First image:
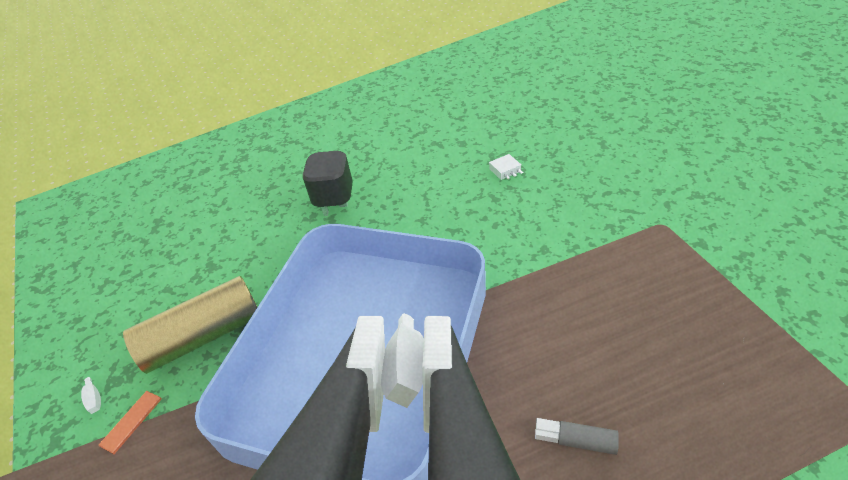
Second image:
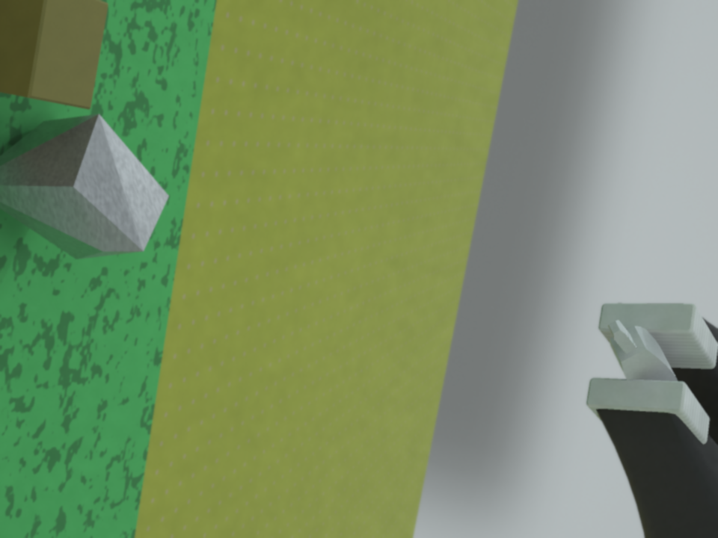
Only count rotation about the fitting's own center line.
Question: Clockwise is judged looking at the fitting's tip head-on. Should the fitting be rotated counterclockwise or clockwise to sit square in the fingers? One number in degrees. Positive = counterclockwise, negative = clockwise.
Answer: -31
